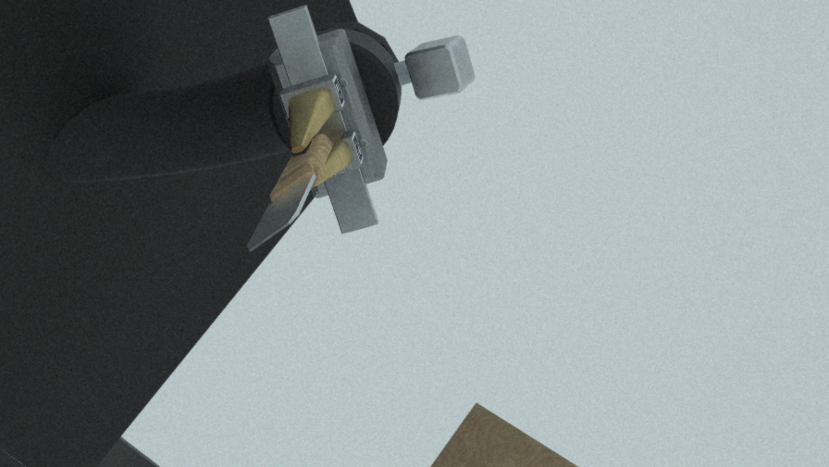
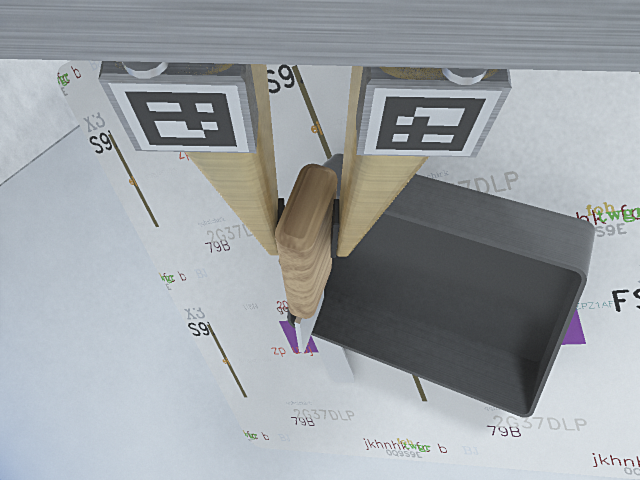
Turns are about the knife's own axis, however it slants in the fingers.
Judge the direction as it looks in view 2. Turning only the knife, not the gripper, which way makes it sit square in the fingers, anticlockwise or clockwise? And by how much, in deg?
18.9 degrees anticlockwise

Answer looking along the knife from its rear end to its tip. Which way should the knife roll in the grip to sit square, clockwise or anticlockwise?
Anticlockwise

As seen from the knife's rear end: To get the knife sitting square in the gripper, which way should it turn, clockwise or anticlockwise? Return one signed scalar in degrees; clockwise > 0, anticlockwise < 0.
-18.9

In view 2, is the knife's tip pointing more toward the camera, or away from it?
Away

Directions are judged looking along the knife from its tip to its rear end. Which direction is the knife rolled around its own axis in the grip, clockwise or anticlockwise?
Anticlockwise
